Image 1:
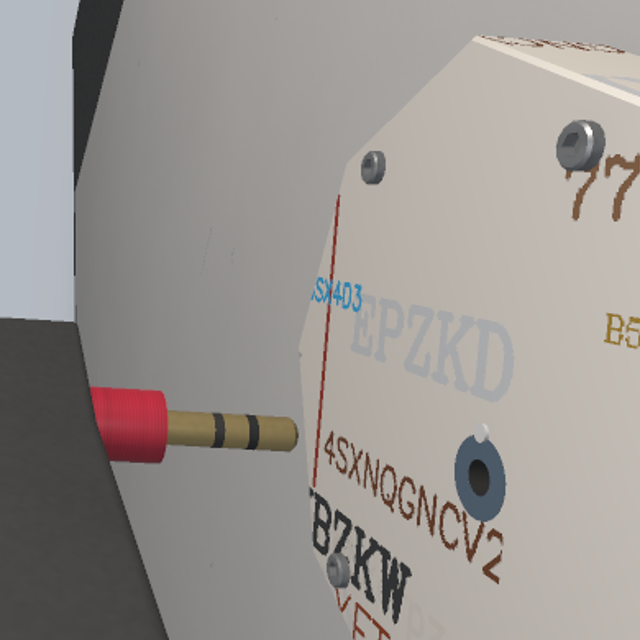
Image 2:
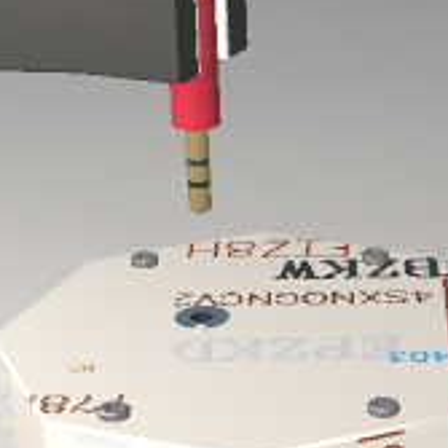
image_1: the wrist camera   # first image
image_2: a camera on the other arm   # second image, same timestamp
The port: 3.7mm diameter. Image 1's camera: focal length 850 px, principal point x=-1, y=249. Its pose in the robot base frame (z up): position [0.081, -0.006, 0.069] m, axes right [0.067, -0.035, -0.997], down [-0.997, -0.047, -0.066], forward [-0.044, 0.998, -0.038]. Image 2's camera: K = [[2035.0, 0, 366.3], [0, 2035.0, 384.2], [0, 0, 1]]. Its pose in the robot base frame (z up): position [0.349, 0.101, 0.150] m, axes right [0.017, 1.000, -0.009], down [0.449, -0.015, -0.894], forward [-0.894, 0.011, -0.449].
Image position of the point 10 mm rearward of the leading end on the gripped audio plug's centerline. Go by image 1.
x=197, y=429
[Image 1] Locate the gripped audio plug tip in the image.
x=293, y=434
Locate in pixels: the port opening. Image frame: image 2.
x=202, y=317
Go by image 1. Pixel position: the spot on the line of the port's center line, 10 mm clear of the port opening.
x=384, y=472
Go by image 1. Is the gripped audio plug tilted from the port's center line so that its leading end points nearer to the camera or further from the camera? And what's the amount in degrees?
0 degrees
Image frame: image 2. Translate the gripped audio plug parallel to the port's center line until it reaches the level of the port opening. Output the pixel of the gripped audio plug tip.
x=206, y=325
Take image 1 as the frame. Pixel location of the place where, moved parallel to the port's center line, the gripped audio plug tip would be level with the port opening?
x=477, y=445
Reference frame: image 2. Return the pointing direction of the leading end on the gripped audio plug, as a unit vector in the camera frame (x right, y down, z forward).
[0.01, 0.89, 0.45]
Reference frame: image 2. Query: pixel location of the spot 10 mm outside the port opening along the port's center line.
x=199, y=258
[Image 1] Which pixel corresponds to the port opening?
x=479, y=477
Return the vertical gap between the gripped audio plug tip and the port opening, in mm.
19 mm
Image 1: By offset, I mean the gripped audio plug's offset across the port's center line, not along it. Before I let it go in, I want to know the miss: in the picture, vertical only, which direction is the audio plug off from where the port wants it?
Up
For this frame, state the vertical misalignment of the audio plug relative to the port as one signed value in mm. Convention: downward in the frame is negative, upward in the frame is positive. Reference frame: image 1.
+3 mm
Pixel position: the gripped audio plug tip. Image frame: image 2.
x=200, y=210
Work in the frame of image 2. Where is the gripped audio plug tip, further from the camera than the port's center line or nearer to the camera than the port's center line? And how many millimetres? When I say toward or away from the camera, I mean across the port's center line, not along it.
Nearer, 3 mm
